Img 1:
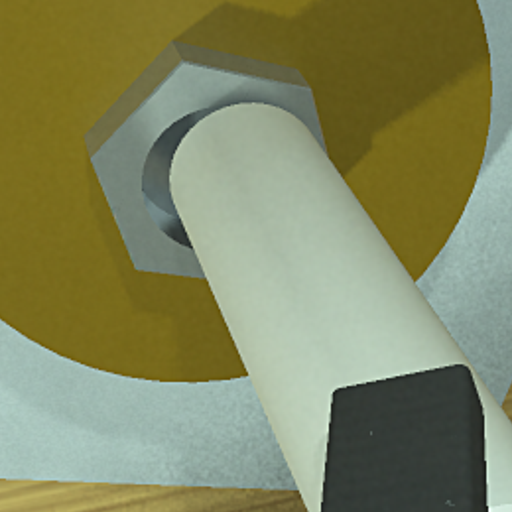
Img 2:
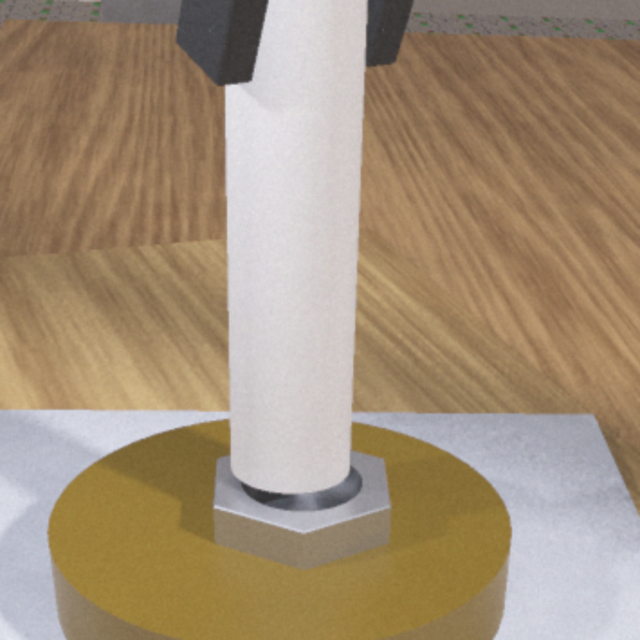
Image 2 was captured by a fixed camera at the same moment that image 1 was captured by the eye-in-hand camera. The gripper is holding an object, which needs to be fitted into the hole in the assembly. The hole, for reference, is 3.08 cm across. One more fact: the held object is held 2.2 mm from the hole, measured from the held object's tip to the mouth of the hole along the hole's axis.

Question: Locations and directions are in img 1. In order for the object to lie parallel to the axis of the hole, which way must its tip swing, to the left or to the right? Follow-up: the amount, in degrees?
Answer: Right, 0.8°
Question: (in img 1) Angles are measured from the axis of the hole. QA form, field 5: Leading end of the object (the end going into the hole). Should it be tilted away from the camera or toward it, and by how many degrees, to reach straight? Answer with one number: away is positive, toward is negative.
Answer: 1.9°
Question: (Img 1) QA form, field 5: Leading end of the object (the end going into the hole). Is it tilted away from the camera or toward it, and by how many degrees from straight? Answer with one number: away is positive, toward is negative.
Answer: -1.9°
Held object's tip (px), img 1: [247, 176]
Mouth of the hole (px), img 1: [222, 182]
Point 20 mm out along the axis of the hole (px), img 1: [244, 229]
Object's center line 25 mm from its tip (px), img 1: [282, 239]
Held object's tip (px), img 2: [290, 466]
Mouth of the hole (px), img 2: [302, 481]
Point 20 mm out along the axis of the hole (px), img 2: [301, 409]
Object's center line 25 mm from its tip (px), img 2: [291, 374]
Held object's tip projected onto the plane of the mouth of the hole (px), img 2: [290, 473]
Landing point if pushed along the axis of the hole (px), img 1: [245, 172]
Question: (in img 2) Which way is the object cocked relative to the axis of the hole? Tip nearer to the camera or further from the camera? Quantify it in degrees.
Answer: Nearer, 1.8°
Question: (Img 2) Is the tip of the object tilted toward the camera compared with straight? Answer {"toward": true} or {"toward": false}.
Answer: {"toward": true}
